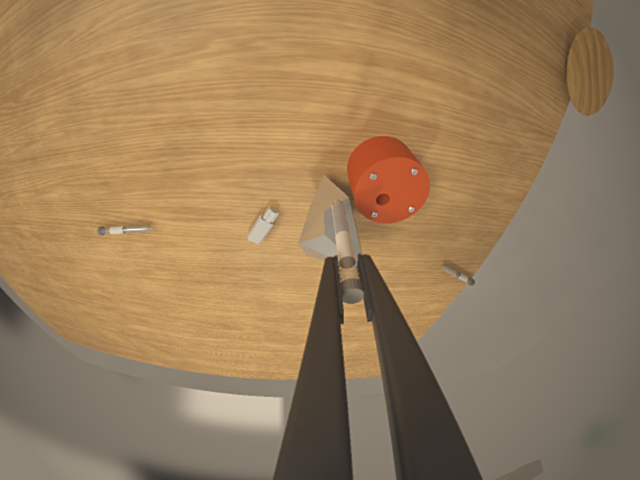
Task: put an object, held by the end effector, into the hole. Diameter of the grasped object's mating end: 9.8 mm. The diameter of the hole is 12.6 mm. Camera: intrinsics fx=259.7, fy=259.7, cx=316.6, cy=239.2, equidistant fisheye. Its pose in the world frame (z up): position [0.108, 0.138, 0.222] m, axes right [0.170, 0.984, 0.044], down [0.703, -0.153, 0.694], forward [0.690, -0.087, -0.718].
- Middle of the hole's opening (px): (382, 199)
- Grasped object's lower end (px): (336, 200)
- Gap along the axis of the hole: 7.1 mm
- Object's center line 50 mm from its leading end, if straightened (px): (344, 244)
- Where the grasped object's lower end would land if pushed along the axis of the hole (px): (336, 195)
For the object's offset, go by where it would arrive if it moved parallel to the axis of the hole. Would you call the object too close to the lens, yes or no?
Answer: Yes
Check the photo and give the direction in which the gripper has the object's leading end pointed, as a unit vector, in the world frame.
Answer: [0.12, 0.00, -0.99]
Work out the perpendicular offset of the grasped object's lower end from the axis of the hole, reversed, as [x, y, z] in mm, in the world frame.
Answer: [11.3, 39.4, 0.0]
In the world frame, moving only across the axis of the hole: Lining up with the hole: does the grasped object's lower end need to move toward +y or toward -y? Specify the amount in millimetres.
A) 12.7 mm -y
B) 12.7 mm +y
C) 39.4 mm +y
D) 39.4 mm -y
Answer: C
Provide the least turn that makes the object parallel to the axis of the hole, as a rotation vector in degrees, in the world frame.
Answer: [0, 7, 0]
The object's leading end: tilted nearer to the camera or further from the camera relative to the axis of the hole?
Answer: Further
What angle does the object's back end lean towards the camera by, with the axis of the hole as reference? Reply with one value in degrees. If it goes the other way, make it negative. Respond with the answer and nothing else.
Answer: 7
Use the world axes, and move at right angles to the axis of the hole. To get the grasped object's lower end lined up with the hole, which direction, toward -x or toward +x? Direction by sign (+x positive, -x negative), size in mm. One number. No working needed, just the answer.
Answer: 11.3
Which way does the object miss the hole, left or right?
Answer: left
